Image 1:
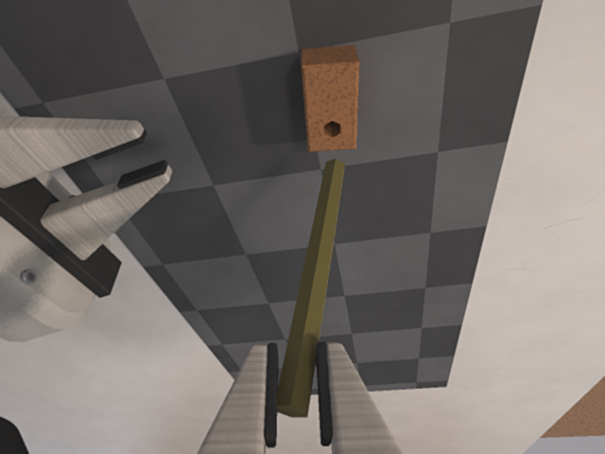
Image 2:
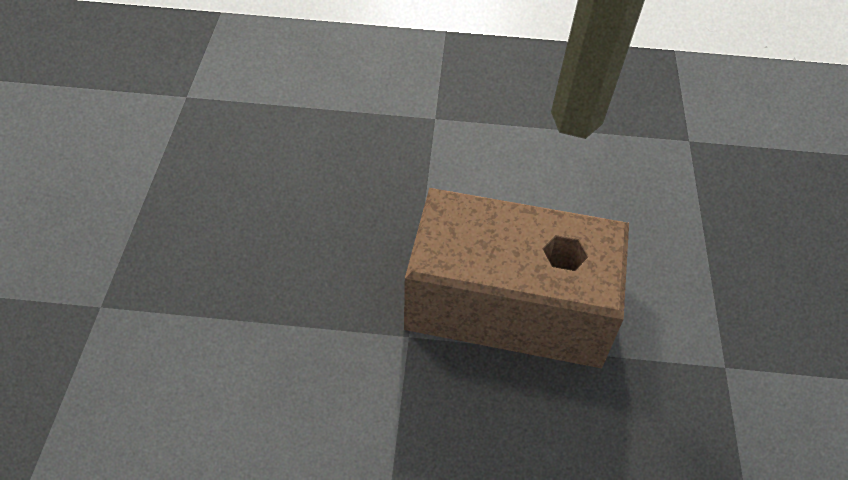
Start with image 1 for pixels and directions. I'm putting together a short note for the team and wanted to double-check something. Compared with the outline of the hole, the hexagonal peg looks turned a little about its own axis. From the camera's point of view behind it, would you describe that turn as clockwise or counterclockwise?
Clockwise

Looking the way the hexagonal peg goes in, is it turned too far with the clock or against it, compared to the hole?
With it

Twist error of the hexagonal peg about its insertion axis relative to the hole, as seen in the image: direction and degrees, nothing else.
clockwise 5°

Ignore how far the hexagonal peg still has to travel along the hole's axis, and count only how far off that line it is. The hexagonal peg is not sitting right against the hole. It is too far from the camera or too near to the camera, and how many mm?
Too near to the camera, by 3.9 mm.

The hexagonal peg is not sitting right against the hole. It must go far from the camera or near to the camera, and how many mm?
Far from the camera, by 3.9 mm.

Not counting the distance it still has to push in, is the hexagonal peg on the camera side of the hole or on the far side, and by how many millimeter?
On the camera side, 3.9 mm.

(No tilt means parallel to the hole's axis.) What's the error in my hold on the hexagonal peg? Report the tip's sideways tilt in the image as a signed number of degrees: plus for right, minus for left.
9°
